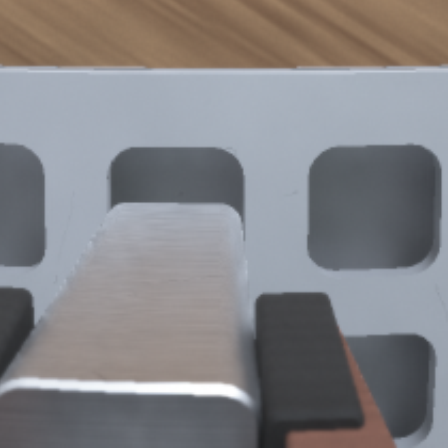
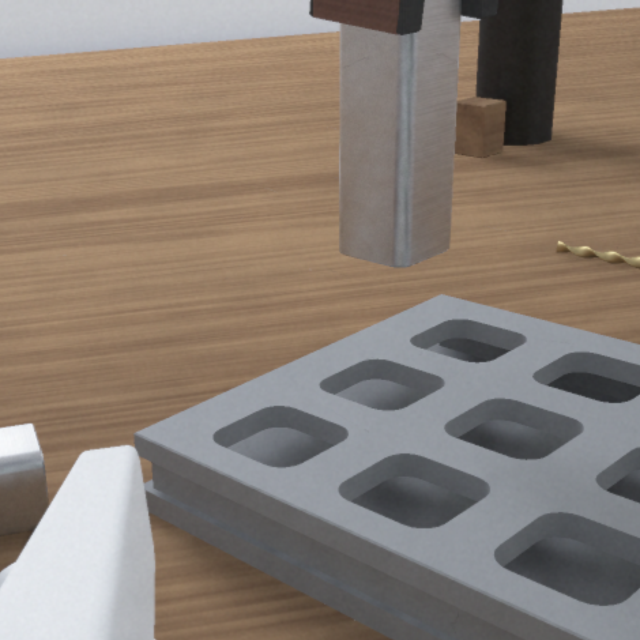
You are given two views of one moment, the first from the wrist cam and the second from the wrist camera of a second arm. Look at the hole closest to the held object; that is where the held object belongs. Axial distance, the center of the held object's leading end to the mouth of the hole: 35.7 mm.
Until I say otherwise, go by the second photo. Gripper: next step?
Move the held object 2.3 mm left. Then slide it straight in.
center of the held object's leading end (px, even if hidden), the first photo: [173, 268]
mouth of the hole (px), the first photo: [175, 214]
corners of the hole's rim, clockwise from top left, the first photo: [106, 146], [244, 147], [243, 279], [108, 278]
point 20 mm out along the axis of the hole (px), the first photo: [169, 236]
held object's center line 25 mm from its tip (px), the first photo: [164, 314]
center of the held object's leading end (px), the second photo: [394, 250]
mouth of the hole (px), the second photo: [381, 383]
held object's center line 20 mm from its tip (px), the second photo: [396, 169]
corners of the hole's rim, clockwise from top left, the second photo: [309, 386], [373, 355], [454, 381], [391, 415]
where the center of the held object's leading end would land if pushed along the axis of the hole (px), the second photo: [390, 383]
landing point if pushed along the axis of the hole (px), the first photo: [183, 223]
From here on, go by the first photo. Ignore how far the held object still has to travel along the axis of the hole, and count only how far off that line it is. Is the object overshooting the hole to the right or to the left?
right
